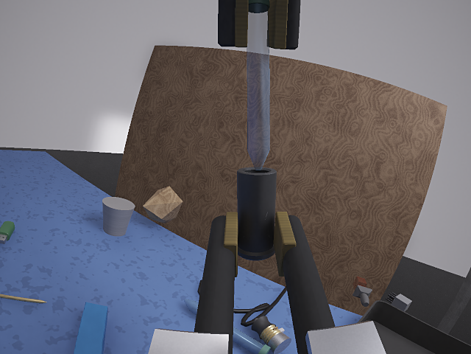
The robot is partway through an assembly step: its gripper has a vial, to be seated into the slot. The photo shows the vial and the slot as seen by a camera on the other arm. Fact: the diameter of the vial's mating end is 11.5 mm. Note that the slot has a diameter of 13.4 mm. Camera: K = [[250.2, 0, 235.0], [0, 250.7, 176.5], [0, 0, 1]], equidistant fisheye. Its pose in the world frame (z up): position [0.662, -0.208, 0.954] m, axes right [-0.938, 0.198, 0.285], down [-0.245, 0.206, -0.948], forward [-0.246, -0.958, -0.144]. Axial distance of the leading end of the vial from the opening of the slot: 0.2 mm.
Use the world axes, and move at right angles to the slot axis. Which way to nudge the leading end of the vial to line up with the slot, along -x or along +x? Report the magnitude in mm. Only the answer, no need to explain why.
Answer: 1 mm +x
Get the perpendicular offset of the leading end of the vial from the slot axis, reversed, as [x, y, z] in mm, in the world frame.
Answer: [0.6, -0.1, -0.2]
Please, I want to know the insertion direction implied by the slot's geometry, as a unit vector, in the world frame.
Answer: [-0.30, 0.00, -0.96]
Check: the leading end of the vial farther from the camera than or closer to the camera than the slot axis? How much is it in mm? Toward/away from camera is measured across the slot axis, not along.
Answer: Can't tell exactly from this view: probably between 7 mm closer and 6 mm farther. A closer look or another angle would help.
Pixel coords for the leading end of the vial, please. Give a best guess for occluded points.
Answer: (258, 169)
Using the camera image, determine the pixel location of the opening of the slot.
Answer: (256, 170)
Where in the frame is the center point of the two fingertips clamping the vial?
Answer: (257, 46)
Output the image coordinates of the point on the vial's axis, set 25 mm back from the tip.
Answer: (258, 121)
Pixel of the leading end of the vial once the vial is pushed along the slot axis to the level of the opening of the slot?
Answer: (258, 170)
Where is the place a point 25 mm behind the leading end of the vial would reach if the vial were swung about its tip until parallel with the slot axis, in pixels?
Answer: (258, 121)
